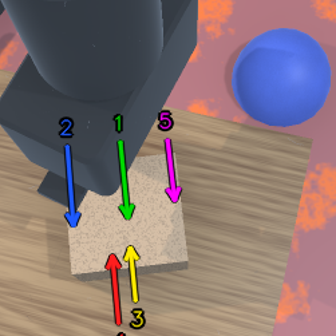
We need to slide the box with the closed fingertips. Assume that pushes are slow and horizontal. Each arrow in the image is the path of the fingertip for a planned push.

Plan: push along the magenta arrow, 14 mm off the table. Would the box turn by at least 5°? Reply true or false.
true
